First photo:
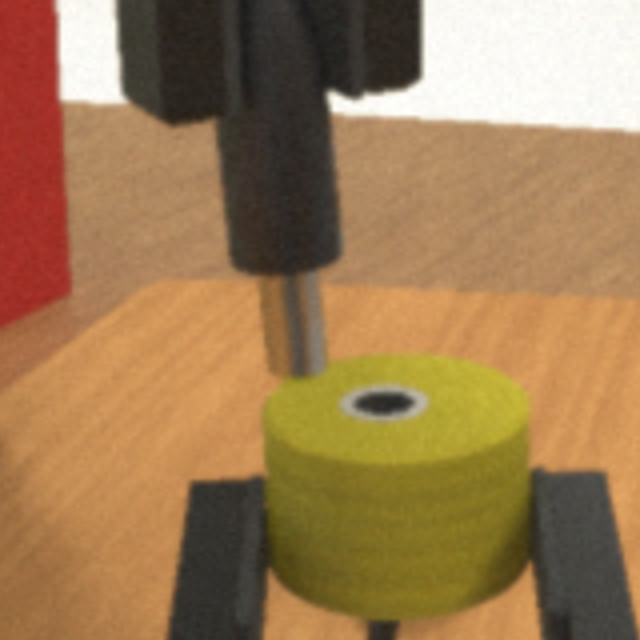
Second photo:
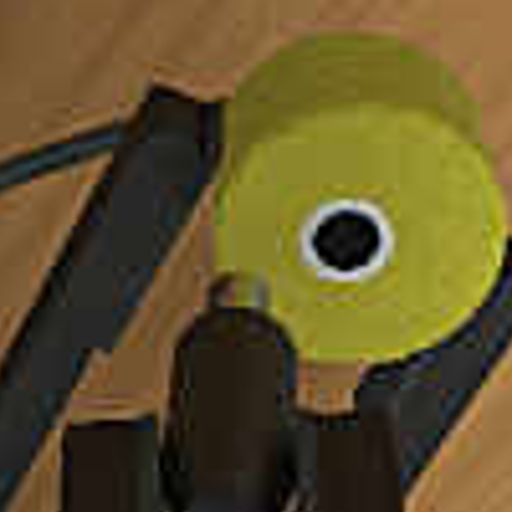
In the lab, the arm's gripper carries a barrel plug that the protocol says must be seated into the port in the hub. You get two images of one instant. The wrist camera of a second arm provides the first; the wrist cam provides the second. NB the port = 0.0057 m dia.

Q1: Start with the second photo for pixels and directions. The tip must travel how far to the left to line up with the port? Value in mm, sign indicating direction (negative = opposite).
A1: -9
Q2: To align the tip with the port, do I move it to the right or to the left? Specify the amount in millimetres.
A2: Right, 9 mm
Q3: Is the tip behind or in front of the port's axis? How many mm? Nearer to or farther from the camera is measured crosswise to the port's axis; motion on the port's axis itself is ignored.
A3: Behind, 1 mm
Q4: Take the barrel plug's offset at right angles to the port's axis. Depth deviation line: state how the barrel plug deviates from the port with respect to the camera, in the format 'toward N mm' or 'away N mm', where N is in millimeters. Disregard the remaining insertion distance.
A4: away 1 mm
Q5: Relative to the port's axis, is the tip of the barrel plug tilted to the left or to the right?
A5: Right
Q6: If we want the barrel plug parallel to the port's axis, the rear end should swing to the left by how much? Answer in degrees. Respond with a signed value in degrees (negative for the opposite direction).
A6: -3
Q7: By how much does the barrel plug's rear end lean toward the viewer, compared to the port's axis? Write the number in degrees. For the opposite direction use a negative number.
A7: 1
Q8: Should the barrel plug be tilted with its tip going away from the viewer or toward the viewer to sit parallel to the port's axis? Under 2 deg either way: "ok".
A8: ok
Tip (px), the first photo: (299, 374)
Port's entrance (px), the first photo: (384, 403)
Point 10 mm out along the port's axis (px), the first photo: (381, 300)
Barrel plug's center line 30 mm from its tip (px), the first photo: (265, 40)
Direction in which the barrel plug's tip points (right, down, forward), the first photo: [0.07, 0.93, 0.37]
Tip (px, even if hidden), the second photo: (239, 294)
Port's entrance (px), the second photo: (346, 240)
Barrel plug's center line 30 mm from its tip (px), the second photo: (226, 493)
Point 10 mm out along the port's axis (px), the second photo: (354, 298)
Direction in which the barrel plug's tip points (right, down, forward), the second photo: [0.02, -0.48, 0.88]
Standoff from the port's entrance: 5 mm
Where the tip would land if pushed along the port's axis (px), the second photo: (238, 263)
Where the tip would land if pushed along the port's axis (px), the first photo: (302, 431)
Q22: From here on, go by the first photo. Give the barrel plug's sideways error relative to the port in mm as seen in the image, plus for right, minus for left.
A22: -7 mm
